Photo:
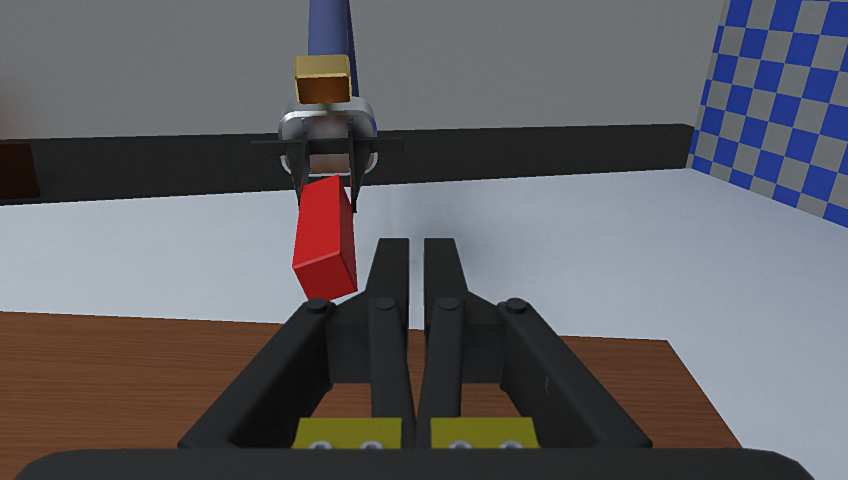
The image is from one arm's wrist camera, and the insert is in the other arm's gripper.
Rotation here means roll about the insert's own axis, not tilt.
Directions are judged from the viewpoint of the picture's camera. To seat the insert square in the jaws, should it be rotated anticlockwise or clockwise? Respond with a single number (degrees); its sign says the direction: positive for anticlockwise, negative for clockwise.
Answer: -18
